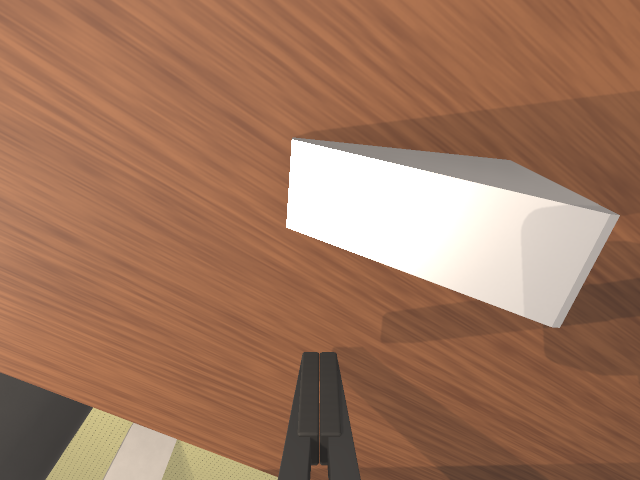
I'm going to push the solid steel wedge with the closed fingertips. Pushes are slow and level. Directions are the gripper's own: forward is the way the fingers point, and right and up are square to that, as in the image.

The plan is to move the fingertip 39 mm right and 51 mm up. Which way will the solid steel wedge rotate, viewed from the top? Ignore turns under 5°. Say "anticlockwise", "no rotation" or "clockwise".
anticlockwise

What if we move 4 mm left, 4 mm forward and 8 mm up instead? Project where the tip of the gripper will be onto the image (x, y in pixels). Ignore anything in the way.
(309, 342)

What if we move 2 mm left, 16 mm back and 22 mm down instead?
(314, 446)

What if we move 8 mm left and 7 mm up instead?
(297, 352)

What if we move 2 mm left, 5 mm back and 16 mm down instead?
(314, 406)
